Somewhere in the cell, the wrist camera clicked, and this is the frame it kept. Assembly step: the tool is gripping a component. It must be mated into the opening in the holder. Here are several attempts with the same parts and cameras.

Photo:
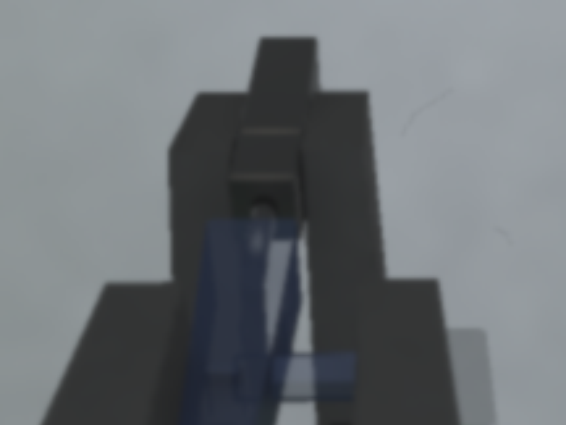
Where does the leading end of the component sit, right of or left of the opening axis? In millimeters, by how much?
0.0 mm
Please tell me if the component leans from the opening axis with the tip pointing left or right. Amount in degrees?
0.0°
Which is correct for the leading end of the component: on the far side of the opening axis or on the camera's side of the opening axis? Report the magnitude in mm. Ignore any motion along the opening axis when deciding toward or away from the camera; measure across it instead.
0.0 mm
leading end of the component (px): [263, 216]

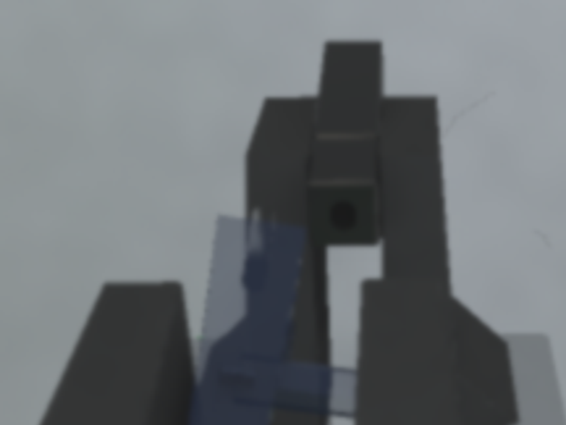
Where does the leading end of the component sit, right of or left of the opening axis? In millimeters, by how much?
left, 9.2 mm
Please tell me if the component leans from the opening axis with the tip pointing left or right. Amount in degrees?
left, 0.3°
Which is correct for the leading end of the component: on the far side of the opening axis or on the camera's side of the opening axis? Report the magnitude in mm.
far side, 1.7 mm
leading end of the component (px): [263, 218]

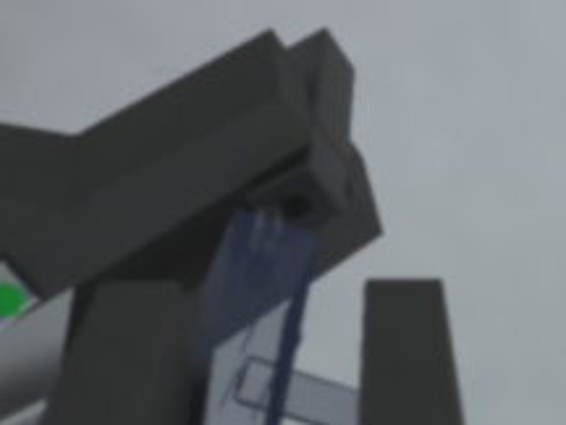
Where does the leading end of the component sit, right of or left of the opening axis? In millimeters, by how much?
left, 2.8 mm
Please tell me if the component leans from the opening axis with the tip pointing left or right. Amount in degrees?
0.0°
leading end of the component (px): [268, 216]

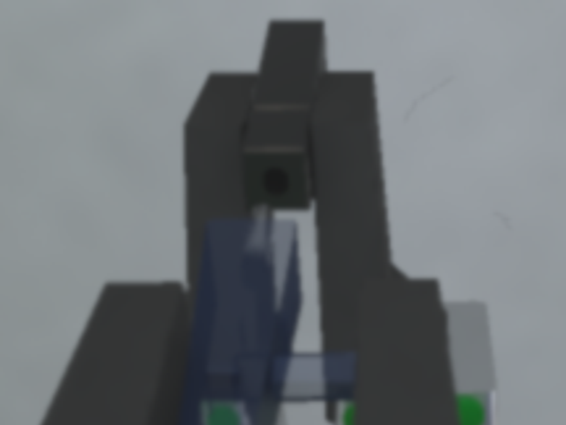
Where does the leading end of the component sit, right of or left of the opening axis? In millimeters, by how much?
left, 0.7 mm
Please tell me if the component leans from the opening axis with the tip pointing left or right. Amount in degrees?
0.0°
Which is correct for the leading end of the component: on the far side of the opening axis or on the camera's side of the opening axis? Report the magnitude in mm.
camera's side, 0.8 mm
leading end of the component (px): [263, 216]

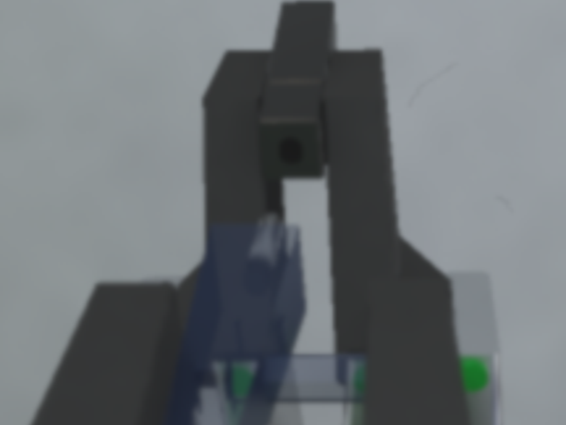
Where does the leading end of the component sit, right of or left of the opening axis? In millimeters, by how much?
left, 0.8 mm
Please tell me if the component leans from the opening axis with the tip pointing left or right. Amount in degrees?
right, 3.5°
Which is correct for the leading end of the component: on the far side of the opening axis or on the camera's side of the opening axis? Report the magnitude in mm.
camera's side, 0.6 mm
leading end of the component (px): [272, 225]

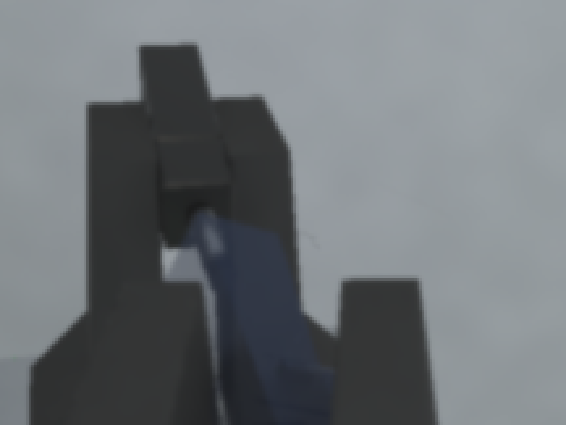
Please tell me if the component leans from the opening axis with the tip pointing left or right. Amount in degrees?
left, 4.7°
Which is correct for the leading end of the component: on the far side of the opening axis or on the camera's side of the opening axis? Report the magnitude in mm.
camera's side, 1.2 mm
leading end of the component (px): [201, 220]

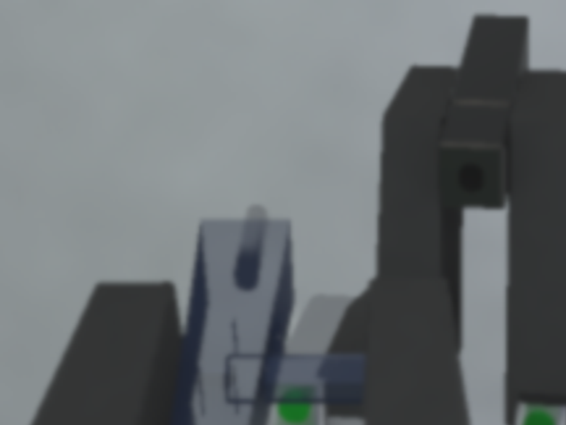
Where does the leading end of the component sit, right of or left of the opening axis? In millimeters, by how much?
left, 22.5 mm
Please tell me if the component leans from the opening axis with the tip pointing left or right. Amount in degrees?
left, 8.8°
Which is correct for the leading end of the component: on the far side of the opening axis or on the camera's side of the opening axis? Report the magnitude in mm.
far side, 8.5 mm
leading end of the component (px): [257, 216]
